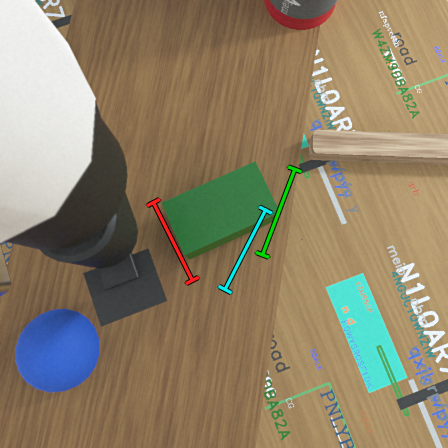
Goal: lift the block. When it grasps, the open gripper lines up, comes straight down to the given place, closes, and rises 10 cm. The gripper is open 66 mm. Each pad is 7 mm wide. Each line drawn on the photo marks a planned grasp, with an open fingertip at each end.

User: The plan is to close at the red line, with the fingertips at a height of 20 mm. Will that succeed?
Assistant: Yes.
